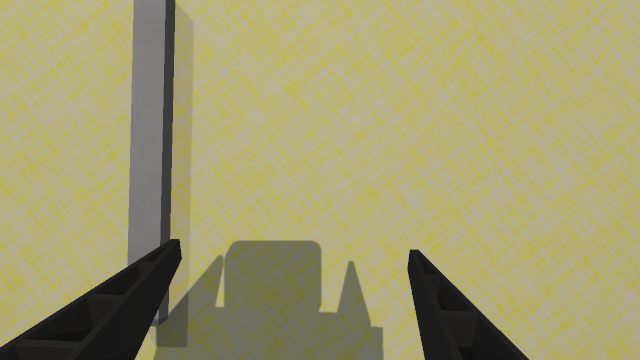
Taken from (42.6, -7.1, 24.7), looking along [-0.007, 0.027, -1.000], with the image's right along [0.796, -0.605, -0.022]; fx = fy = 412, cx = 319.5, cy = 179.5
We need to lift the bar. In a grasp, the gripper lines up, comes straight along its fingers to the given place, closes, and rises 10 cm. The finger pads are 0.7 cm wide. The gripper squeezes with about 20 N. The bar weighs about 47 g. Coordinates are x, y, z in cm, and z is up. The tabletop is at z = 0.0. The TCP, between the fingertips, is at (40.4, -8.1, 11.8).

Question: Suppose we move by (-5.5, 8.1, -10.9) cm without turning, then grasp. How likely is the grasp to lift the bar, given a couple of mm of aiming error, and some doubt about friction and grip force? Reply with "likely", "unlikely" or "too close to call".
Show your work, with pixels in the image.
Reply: Open fingertips: (90, 166) and (210, 171)
Their height above the table: 0.9 cm
Way in: clear.
The fingers overlap it by 0.8 cm from their tips.
Width at the pads: 1.8 cm
Once gripped, the pads press on it head-on.
Weight: about 47 g
Center of mass: (151, 157)
The pads can hold that.
Answer: likely

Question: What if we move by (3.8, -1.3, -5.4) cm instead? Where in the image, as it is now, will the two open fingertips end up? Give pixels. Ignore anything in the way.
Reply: (311, 201) and (473, 208)

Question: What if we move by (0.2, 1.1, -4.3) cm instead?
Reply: (206, 210) and (376, 217)

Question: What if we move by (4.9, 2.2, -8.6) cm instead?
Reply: (289, 134) and (426, 139)

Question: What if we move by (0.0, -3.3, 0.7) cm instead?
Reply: (238, 342) and (482, 354)
